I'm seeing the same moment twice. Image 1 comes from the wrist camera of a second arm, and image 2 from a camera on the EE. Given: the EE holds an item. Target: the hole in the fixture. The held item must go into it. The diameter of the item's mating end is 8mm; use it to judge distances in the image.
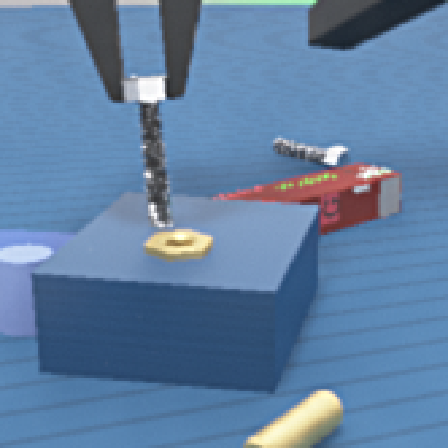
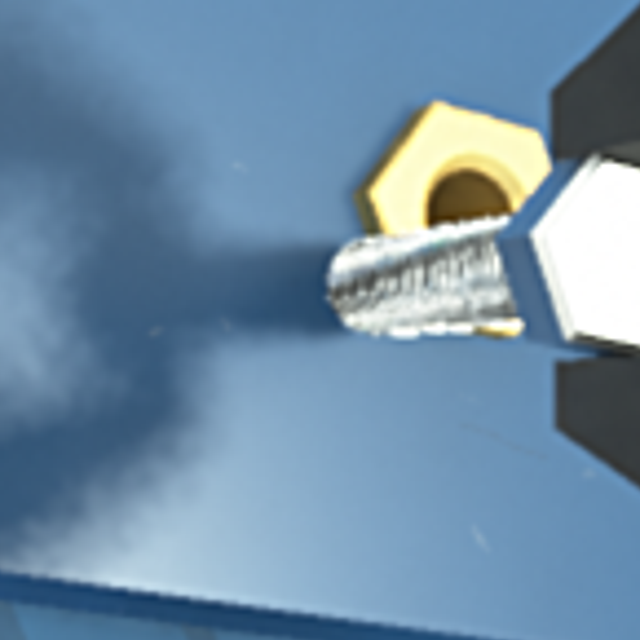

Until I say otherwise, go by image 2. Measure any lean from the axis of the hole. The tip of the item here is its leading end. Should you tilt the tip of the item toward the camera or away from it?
toward
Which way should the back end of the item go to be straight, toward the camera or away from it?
Away from the camera, by 10°.
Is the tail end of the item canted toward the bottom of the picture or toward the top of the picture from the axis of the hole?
Down
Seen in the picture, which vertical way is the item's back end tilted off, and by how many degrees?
Down, 3°
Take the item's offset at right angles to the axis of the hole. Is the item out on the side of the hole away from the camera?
No
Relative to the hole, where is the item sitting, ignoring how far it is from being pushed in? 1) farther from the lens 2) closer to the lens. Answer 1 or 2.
2
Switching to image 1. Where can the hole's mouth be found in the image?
(178, 240)
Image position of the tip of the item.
(161, 226)
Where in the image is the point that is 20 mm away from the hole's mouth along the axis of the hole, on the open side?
(177, 177)
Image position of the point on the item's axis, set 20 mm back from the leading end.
(154, 162)
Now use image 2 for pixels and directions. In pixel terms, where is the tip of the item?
(370, 287)
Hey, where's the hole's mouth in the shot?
(478, 218)
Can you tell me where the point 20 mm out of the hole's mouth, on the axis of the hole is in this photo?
(615, 180)
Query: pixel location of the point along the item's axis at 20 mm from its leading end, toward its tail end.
(469, 275)
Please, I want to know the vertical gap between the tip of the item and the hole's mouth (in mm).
0.8
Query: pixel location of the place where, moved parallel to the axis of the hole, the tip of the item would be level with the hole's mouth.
(365, 288)
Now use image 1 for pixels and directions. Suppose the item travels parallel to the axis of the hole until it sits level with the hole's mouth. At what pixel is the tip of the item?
(161, 228)
